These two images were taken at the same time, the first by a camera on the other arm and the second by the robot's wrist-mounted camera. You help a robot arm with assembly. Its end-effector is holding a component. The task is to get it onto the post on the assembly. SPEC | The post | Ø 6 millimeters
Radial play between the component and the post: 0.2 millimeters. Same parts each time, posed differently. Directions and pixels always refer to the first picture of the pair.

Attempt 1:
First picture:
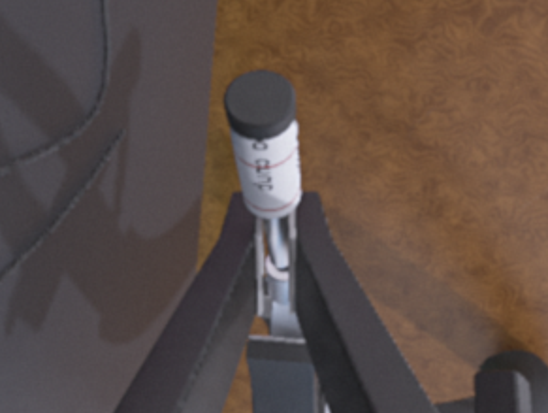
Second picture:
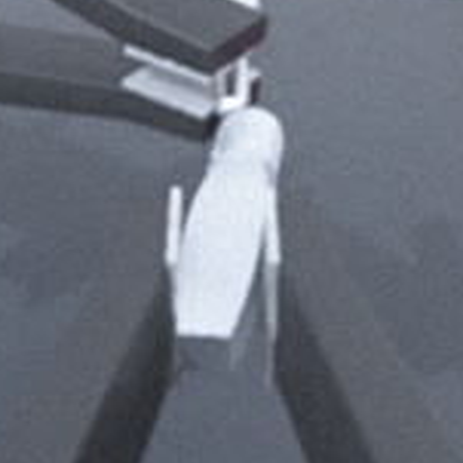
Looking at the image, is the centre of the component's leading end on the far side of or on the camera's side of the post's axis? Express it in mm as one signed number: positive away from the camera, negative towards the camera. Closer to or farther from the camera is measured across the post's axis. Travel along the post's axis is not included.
2.9
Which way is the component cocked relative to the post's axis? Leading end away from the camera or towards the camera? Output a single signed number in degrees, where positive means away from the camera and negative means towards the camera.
7
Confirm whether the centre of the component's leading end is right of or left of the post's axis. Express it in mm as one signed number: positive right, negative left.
1.2

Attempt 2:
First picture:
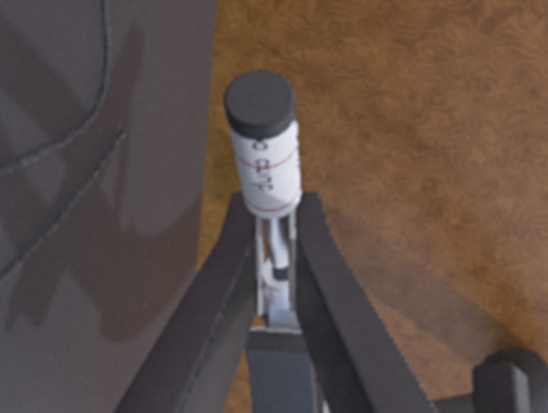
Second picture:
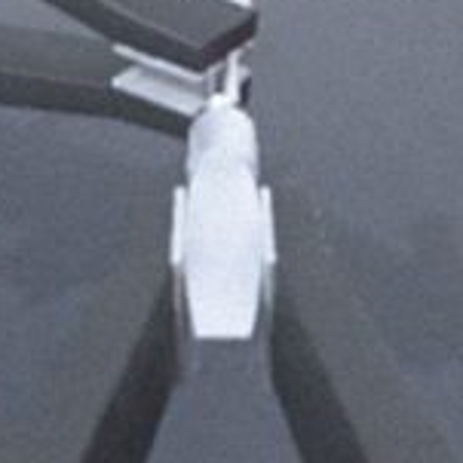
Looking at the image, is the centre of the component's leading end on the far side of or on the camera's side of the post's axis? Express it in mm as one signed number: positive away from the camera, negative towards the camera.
0.0
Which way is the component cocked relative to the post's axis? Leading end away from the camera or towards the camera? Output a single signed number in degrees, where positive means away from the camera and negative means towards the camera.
0
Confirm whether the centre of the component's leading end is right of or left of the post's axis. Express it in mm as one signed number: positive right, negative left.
0.0

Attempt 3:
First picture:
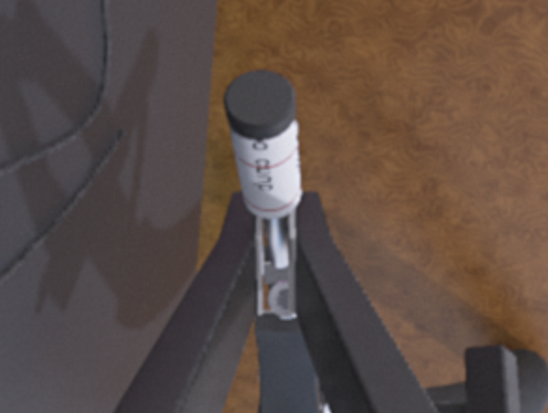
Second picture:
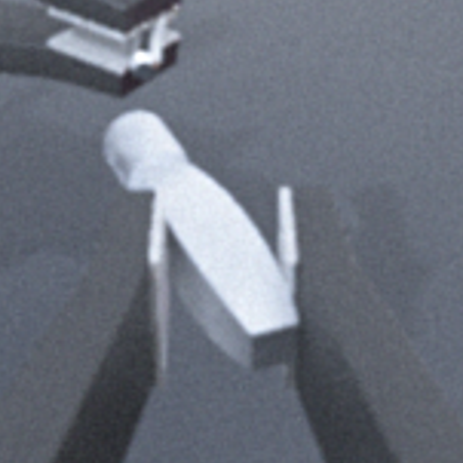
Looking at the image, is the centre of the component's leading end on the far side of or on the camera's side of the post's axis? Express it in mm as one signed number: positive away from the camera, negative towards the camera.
0.0
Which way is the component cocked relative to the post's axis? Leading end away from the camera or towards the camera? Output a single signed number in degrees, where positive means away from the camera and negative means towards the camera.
-21
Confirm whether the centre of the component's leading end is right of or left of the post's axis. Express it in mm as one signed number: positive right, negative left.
0.2
